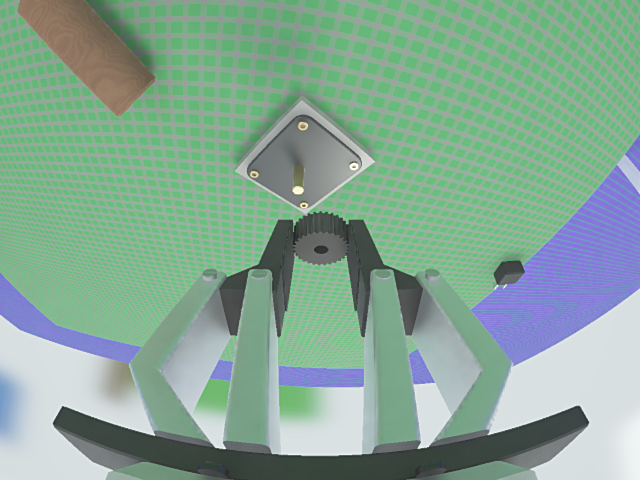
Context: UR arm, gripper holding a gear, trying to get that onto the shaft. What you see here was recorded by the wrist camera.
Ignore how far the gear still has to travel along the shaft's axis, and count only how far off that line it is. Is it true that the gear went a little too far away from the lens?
No
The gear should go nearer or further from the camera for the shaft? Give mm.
Further, 6 mm.
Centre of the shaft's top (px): [298, 190]
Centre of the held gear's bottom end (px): [321, 229]
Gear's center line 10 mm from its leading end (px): [321, 248]
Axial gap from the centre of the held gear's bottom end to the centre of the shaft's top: 32 mm
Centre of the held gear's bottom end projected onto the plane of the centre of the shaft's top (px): [320, 182]
